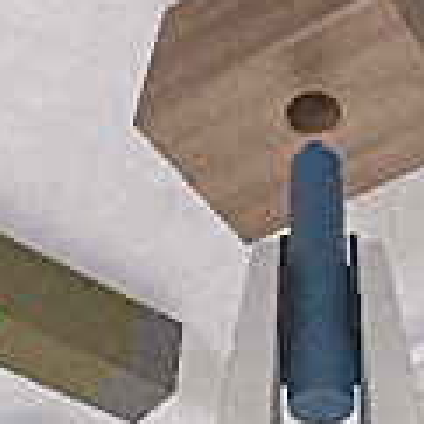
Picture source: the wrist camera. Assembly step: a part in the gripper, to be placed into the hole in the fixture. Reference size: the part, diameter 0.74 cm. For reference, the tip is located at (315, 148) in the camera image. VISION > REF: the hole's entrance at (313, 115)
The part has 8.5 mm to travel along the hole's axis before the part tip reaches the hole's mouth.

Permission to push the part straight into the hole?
Yes. It's lined up and straight, so push it straight in.

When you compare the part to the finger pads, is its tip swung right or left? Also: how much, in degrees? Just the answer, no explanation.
left, 1°

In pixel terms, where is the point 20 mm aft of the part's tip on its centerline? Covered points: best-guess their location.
(317, 244)

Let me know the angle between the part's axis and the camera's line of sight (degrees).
38°

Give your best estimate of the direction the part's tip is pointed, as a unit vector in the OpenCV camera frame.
[-0.02, -0.76, 0.65]

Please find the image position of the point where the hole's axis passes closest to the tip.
(314, 149)

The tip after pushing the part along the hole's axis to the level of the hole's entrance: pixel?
(315, 114)

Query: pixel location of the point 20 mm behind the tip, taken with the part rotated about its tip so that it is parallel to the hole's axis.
(316, 243)
